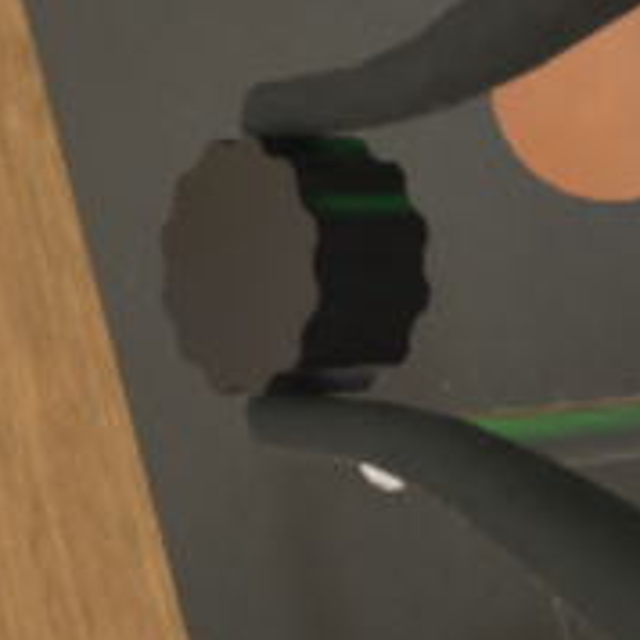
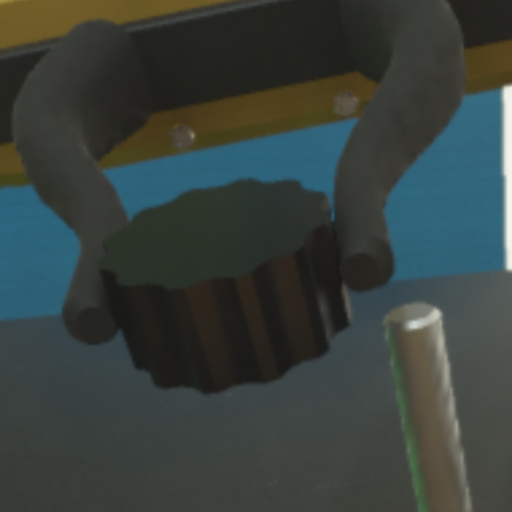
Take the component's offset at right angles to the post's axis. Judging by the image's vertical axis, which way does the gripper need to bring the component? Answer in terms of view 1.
Down
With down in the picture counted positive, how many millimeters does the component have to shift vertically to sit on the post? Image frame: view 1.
21 mm
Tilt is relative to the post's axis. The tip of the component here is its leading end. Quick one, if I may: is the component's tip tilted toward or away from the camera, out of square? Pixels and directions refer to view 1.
Toward
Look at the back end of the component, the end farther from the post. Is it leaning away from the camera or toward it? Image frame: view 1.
Away
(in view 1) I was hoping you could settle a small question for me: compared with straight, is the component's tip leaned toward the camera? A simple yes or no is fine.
Yes
